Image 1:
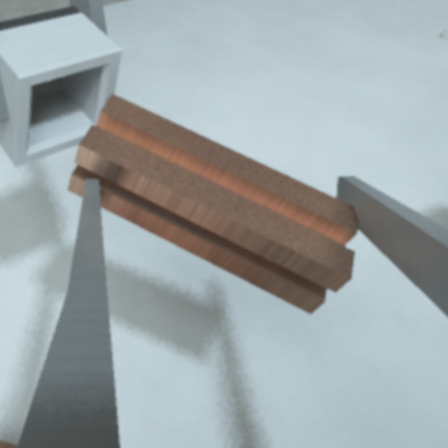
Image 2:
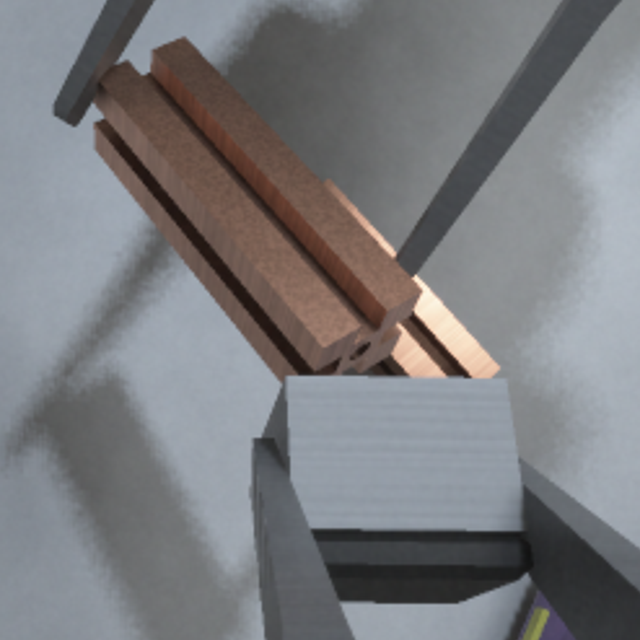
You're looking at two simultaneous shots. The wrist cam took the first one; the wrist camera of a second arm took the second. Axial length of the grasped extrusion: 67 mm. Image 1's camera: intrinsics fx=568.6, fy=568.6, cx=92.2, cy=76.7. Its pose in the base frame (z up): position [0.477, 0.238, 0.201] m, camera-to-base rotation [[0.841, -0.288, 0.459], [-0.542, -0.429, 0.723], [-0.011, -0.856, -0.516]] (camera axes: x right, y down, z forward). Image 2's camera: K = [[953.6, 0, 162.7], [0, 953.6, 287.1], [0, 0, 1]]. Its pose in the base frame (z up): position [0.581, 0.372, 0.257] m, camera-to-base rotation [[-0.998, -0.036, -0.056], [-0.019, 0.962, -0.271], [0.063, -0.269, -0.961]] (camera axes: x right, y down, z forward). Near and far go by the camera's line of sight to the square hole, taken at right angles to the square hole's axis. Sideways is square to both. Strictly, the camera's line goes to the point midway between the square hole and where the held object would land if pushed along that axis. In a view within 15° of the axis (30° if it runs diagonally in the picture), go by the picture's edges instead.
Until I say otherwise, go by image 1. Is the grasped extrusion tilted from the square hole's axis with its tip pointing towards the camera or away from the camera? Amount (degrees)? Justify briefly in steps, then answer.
If it were straight, the grasped extrusion would be seen about 55° from end-on
It's seen about 82° from end-on
Its rear end leans 82 - 55 = 27° away from the camera, so its tip points towards the camera
=> 27° towards

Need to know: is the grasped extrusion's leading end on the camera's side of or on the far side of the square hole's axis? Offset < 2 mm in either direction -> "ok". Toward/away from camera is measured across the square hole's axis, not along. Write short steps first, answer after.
Image 1: tip at (89, 141), square hole at (68, 109)
Image 2: tip at (360, 351), square hole at (372, 409)
Let g be the gap along the axis, d the offset away from image 1's camera, and s the offset to the right in image 1
s ≈ -1.3 mm
In image 1 it looks 10.1 mm out along the axis: 0.78 g + 0.63 d = 10.1
In image 2 it looks 9.4 mm out along the axis: 0.96 g - 0.2 d + 0.21 s = 9.4
Solving: g = 10.7 mm, d = 2.8 mm
=> far side

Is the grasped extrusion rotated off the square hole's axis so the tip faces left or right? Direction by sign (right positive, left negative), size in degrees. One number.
-23

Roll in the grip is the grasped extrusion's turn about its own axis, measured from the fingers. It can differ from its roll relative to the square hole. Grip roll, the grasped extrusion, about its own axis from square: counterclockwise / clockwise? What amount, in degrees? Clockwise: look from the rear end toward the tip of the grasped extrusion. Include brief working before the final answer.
Across its tip, its midline runs from (72, 168) to (104, 117)
Square in the fingers, that would run from (71, 174) to (106, 110)
So it's rolled about 22° clockwise
=> 22° clockwise

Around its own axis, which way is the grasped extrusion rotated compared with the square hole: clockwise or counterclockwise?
counterclockwise
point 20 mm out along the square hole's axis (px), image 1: (109, 156)
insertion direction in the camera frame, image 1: [-0.54, -0.55, 0.64]
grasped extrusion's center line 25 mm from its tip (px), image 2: (268, 244)
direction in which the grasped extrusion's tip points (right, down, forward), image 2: [0.55, 0.71, -0.44]
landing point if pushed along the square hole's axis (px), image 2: (365, 415)
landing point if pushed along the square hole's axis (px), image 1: (68, 117)

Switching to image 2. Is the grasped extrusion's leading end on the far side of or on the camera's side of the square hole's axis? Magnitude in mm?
2.9 mm to the far side

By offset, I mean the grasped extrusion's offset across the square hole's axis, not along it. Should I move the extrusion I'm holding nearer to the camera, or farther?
I should move it nearer.
